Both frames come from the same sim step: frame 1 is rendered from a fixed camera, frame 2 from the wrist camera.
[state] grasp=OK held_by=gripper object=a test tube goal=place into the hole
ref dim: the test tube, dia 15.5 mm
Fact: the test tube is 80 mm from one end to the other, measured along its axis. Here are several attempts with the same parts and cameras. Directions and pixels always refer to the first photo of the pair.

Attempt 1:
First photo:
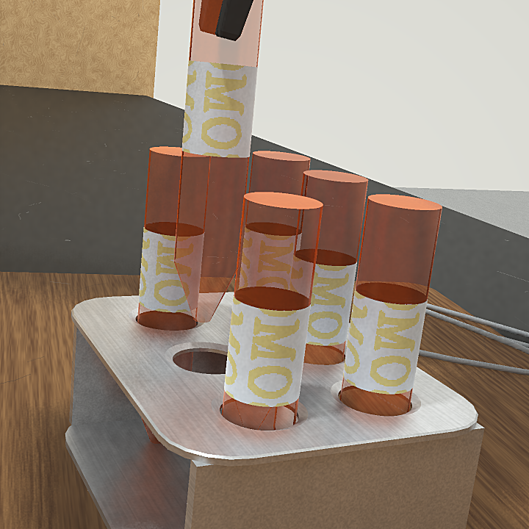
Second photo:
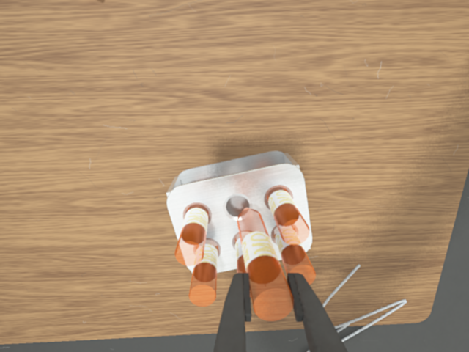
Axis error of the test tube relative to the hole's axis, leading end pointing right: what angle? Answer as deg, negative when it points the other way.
0
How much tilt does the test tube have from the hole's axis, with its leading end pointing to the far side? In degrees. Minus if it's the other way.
-2
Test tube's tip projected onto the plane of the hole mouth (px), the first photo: [199, 348]

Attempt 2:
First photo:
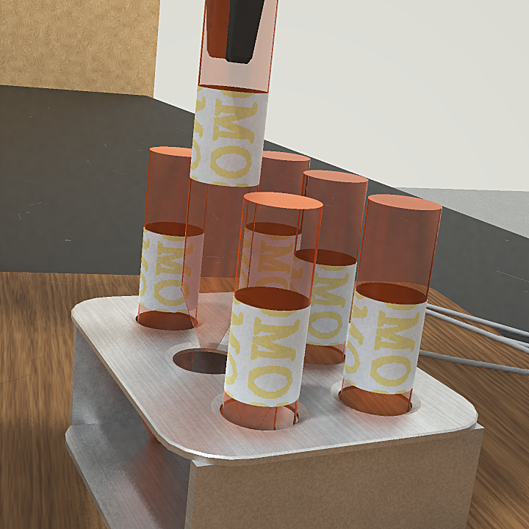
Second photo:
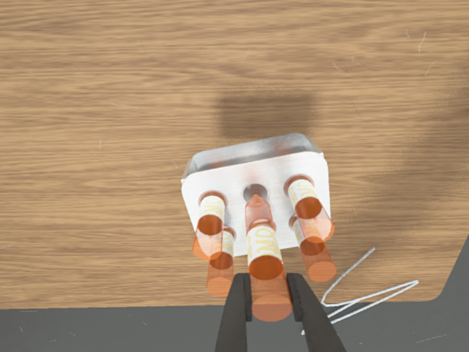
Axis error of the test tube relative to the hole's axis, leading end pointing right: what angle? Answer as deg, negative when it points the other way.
0
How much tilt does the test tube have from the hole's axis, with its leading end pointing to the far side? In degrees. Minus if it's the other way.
0
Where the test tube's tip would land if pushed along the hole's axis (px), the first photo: [207, 357]

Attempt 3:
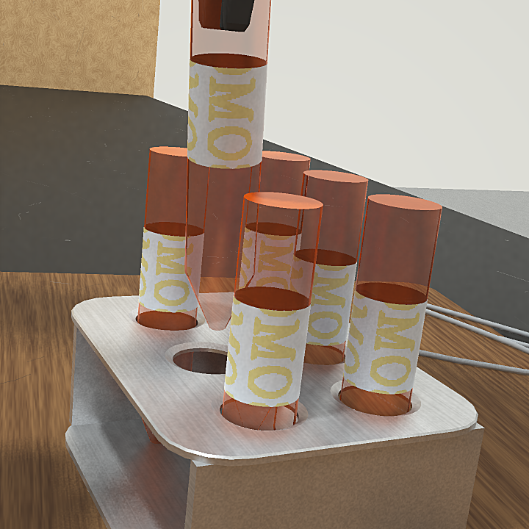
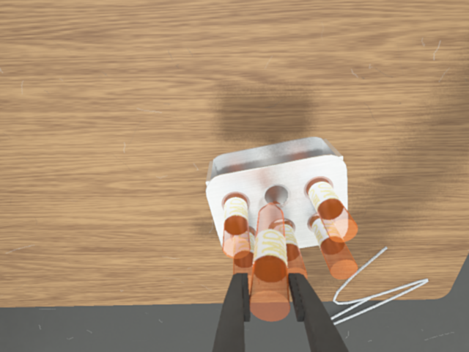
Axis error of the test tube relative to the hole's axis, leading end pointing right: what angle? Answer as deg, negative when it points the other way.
3
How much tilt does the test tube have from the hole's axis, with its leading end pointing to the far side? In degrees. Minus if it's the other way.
9
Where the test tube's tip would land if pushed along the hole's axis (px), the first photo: [213, 365]

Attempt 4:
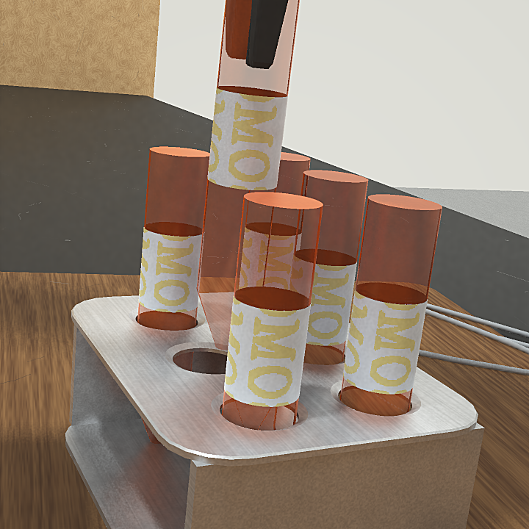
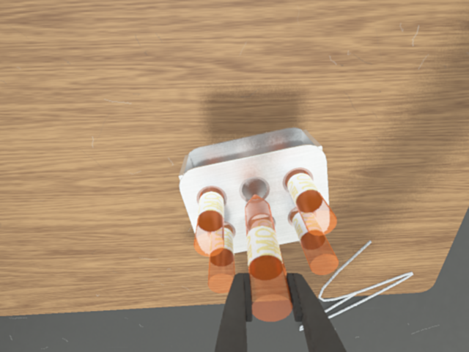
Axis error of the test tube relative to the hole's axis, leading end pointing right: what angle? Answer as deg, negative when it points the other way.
-1
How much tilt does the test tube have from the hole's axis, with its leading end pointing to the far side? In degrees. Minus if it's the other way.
2
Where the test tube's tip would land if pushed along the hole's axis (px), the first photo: [222, 356]
